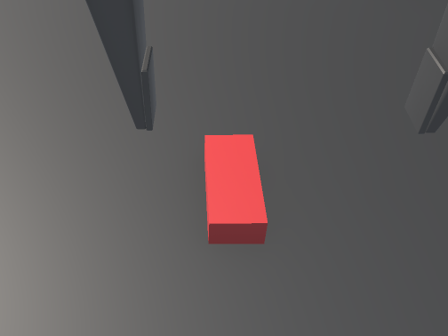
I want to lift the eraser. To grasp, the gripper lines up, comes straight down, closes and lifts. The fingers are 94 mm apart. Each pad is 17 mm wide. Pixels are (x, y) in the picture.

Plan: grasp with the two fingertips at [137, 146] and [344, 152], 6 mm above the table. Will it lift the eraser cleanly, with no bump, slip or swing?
Yes.
